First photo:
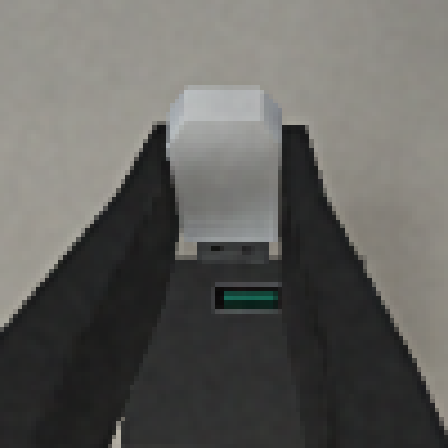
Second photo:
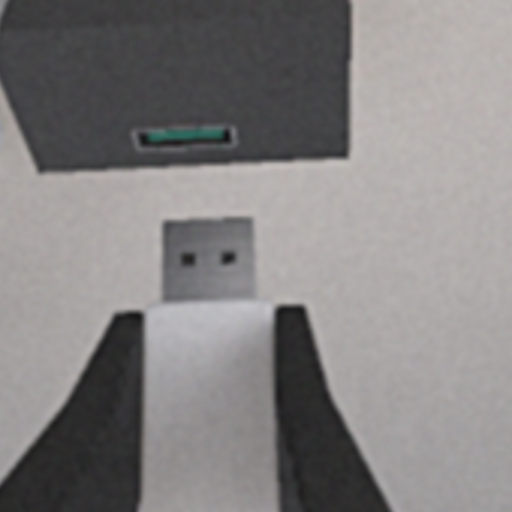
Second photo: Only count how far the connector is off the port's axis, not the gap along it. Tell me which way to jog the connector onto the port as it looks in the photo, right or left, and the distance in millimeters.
Left, 3.1 millimeters
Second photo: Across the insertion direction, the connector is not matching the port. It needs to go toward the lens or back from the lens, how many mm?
Toward the lens, 4.4 mm.
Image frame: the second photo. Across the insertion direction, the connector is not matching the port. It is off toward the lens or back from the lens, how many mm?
Back from the lens, 4.4 mm.
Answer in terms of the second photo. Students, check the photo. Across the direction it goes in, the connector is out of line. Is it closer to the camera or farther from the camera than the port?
Farther
